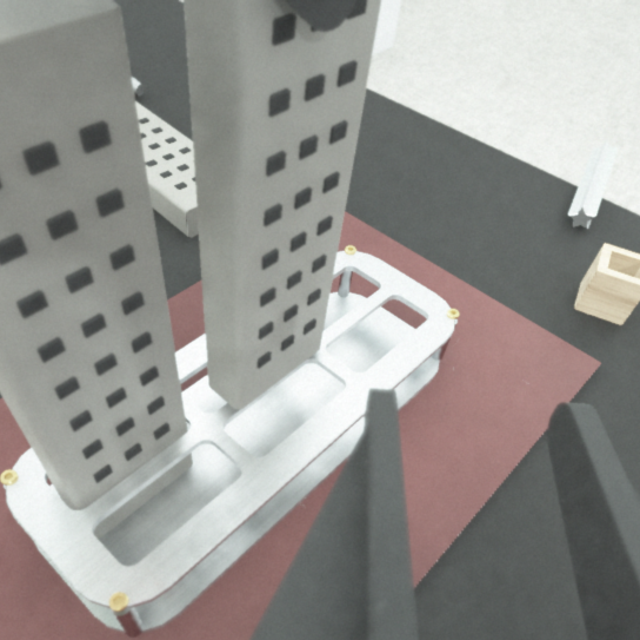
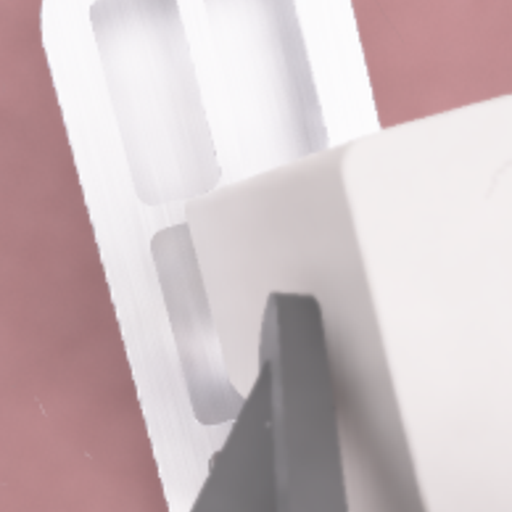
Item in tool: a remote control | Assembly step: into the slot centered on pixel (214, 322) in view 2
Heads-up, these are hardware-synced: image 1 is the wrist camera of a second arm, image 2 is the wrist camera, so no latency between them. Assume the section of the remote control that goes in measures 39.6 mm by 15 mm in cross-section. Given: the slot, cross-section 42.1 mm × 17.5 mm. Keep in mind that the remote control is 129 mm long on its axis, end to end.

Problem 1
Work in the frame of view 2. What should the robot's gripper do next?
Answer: Move the remote control 5.5 mm left and 7.4 mm down in the image. Then push it straight in.

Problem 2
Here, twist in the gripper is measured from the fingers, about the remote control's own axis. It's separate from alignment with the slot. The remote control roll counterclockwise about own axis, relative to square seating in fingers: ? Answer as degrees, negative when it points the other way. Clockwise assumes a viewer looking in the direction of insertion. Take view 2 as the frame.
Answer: 20
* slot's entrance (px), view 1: (238, 365)
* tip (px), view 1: (266, 365)
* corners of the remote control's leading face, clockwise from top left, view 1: (205, 384), (291, 324), (323, 347), (238, 412)
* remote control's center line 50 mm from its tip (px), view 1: (274, 237)
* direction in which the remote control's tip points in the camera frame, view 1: [-0.09, 0.58, 0.81]
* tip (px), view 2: (243, 286)
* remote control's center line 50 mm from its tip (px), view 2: (291, 303)
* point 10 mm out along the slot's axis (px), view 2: (219, 327)
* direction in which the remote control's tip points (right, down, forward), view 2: [-0.01, -0.11, 0.99]
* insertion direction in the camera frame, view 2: [0.02, -0.13, 0.99]
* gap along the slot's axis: 1.6 mm
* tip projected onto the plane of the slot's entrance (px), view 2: (242, 286)
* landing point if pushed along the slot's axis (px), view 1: (266, 368)
